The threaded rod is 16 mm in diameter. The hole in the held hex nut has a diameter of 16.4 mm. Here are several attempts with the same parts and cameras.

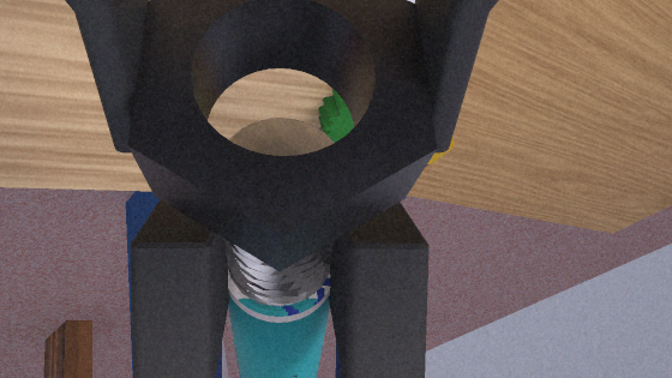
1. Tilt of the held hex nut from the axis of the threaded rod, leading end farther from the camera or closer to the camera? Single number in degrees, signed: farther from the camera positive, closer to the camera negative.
12.0
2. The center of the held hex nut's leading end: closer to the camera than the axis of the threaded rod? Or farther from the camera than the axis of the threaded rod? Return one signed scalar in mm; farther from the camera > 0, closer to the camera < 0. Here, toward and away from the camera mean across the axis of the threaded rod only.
-0.1
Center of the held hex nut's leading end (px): (280, 132)
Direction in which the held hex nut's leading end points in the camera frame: [-0.02, 0.49, 0.87]

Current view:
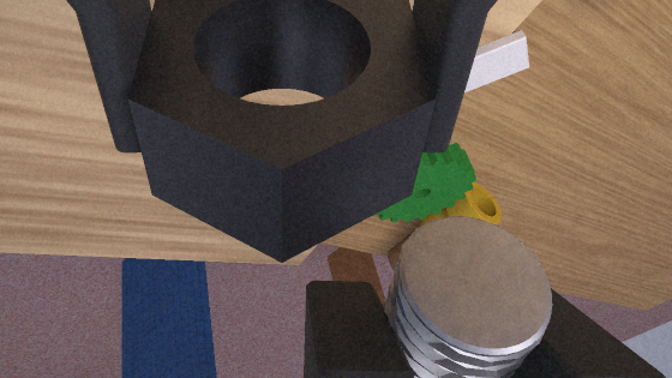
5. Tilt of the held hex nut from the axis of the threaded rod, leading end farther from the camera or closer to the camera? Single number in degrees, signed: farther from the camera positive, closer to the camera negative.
0.0
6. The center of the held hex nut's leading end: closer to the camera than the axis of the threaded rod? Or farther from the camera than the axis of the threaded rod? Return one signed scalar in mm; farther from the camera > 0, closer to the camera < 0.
5.2
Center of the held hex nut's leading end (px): (281, 140)
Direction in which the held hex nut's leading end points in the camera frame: [0.00, 0.73, 0.68]

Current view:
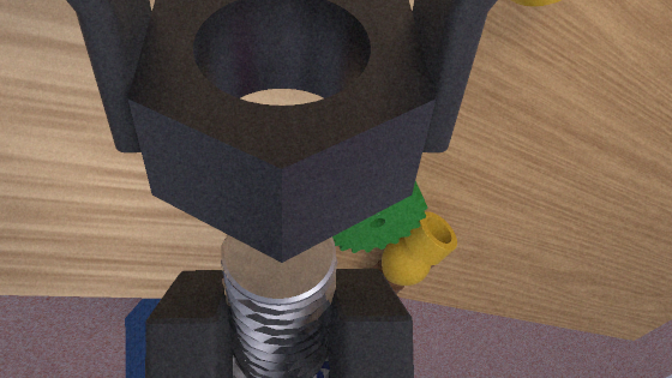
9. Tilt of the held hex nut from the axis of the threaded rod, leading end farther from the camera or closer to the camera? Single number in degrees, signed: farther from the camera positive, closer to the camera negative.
4.3
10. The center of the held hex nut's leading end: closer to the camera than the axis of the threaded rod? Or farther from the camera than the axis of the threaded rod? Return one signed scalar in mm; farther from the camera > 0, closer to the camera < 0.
-1.7
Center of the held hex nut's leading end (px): (281, 140)
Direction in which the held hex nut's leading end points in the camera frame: [0.00, 0.73, 0.68]

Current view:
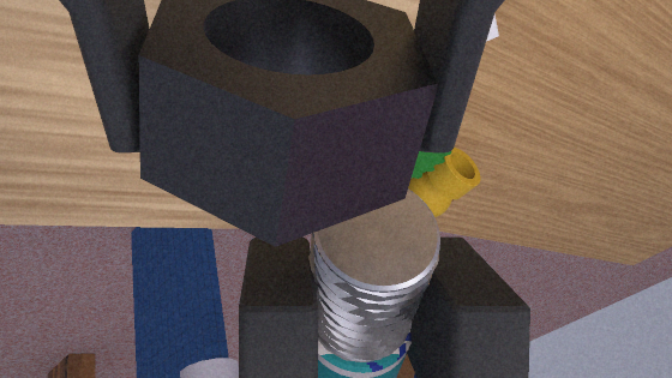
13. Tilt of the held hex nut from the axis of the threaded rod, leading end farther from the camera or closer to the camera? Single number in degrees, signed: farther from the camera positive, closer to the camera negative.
-16.0
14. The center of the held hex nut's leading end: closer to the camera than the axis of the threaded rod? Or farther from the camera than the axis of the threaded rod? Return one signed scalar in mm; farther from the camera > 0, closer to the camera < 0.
0.5
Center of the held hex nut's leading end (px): (274, 144)
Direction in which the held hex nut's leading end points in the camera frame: [-0.11, 0.85, 0.51]

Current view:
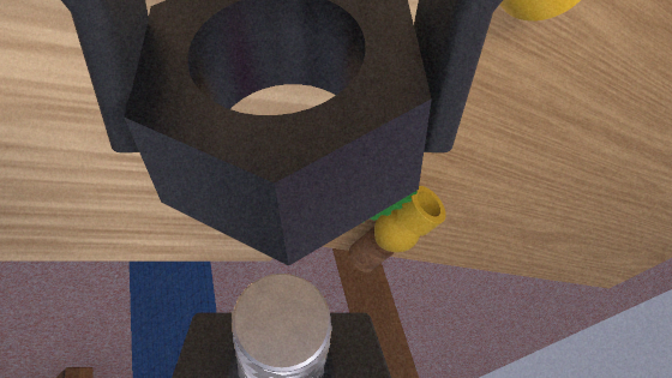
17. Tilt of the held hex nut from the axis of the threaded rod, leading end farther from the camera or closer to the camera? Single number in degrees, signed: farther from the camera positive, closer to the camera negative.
1.0
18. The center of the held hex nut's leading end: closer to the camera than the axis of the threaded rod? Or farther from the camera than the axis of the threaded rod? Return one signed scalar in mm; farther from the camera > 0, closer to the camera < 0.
2.3
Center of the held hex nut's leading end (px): (287, 139)
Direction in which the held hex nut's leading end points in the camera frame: [0.09, 0.69, 0.72]

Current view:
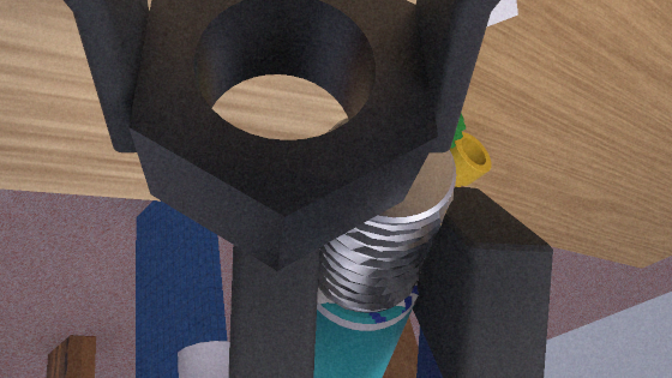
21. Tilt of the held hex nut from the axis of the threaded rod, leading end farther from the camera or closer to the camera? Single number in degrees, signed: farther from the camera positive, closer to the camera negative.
7.9
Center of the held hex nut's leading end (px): (278, 135)
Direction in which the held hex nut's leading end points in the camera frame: [-0.05, 0.57, 0.82]

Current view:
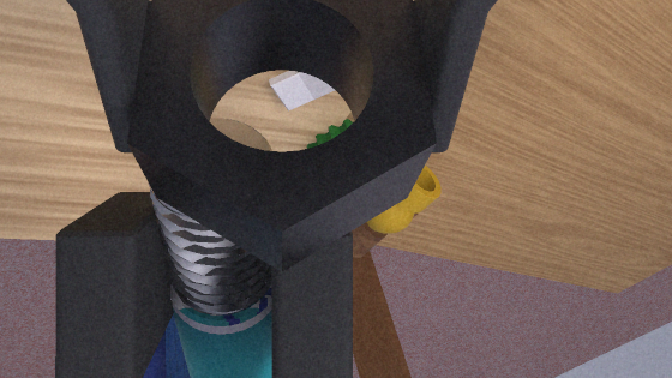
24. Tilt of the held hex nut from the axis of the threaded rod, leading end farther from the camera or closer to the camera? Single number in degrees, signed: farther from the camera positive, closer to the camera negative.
16.8
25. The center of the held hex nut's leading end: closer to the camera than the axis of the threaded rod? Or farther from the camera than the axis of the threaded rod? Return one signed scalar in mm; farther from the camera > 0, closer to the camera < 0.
-3.0
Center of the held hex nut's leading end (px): (282, 133)
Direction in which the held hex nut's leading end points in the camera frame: [0.00, 0.51, 0.86]

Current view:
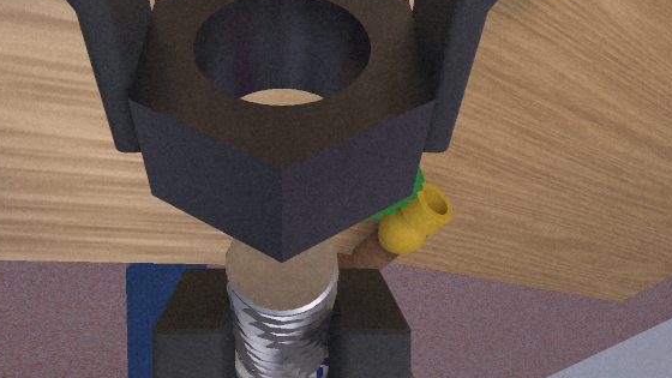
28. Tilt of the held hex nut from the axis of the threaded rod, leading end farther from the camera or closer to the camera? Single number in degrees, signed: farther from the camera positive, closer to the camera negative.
0.0
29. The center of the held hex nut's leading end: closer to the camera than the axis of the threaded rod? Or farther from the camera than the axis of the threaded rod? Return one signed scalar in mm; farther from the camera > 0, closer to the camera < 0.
0.0
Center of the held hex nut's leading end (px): (281, 140)
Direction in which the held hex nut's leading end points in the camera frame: [0.00, 0.73, 0.68]
